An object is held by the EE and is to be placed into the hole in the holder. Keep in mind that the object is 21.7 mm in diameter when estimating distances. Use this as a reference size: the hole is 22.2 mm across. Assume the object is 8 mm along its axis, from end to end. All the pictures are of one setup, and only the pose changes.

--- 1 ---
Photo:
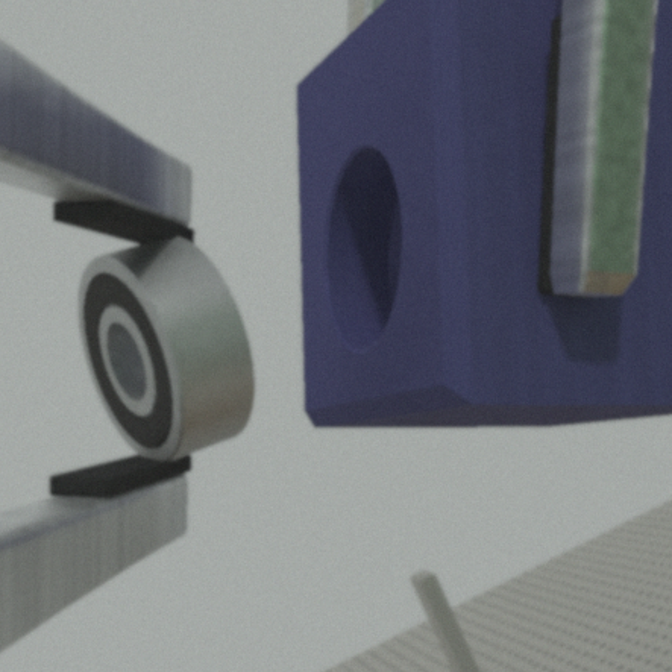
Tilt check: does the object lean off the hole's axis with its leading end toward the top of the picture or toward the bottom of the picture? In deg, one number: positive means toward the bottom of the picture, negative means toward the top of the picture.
-17
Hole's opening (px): [359, 249]
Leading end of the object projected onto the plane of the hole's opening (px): [375, 341]

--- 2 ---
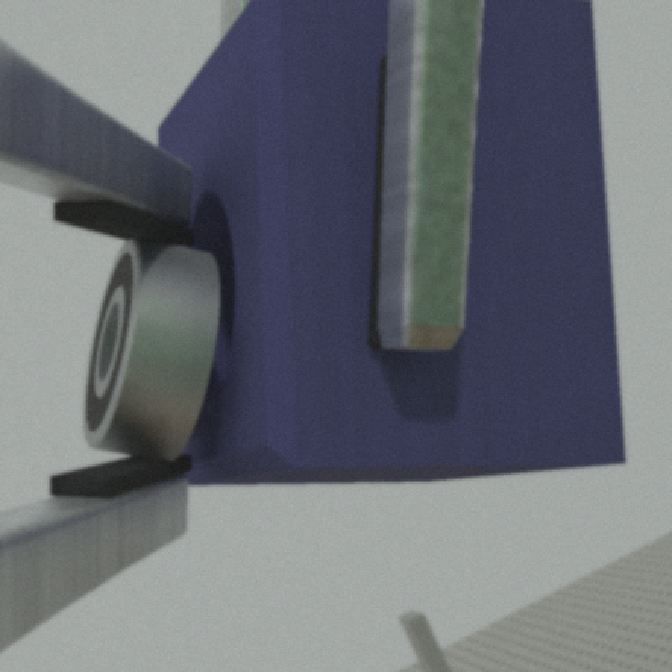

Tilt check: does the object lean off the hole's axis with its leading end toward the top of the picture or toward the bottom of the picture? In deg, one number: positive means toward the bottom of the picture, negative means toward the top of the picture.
+10
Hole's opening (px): [203, 300]
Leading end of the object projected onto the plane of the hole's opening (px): [209, 357]
